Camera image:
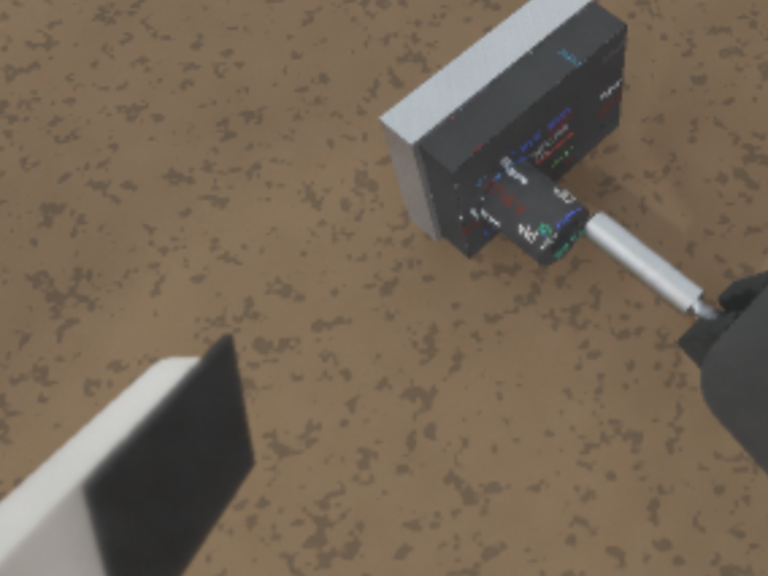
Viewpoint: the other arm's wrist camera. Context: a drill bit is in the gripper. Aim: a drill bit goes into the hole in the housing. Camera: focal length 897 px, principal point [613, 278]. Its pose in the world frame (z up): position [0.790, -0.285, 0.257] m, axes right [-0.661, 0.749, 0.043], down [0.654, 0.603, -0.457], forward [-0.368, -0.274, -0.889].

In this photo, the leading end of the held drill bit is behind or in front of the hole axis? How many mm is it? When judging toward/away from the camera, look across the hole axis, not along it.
Can't tell exactly from this view: somewhere between 2 mm in front and 9 mm behind. I'd look again from closer, or from another side.
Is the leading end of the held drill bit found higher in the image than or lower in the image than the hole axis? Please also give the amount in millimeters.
8 mm higher
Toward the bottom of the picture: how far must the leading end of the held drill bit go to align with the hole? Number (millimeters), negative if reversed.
8
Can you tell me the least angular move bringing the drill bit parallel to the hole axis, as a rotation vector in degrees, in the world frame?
[0, 0, 0]
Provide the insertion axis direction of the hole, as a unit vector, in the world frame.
[0.00, -1.00, 0.00]
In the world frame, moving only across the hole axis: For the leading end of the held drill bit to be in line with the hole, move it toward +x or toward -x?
+x
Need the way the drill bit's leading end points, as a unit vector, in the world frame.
[0.00, -1.00, 0.00]
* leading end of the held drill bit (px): [591, 222]
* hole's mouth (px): [565, 237]
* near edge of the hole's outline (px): [559, 233]
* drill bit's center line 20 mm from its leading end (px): [641, 262]
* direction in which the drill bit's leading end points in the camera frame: [-0.75, -0.60, 0.27]
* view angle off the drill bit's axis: 71°
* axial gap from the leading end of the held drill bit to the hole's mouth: 2 mm
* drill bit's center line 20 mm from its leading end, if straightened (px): [641, 262]
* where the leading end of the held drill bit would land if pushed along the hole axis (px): [585, 218]
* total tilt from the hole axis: 0°
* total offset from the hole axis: 9 mm
